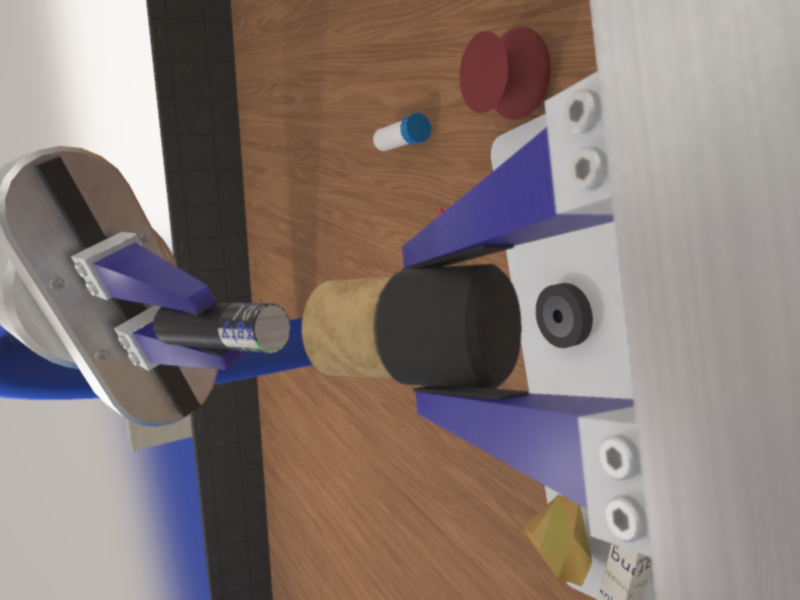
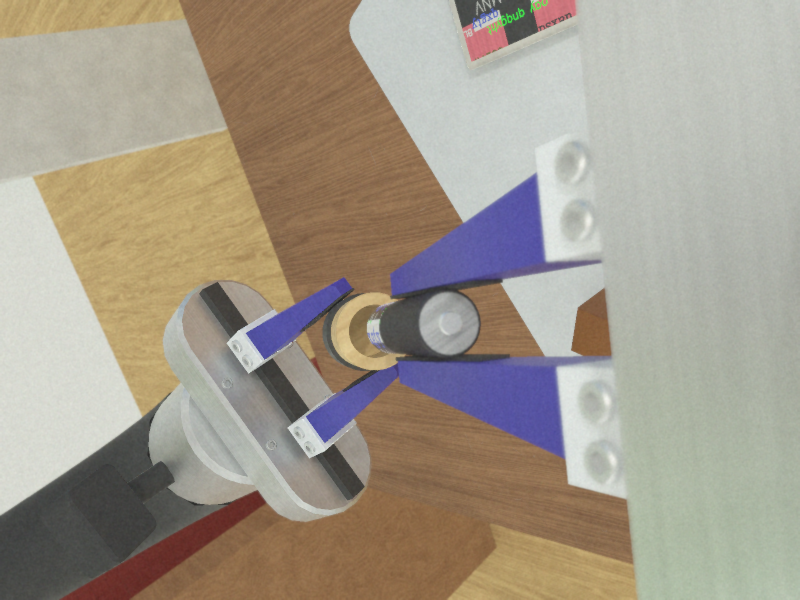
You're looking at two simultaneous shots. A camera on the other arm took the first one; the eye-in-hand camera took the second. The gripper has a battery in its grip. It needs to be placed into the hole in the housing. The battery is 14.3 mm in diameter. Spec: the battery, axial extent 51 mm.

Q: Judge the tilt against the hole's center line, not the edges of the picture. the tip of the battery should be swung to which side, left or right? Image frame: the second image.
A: right
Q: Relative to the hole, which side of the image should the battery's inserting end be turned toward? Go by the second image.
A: Right
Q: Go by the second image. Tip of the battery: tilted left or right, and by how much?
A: Left by 4°
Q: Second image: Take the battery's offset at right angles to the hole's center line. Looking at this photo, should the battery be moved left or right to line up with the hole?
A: It should be moved left.
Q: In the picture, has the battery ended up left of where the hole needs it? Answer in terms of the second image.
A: No
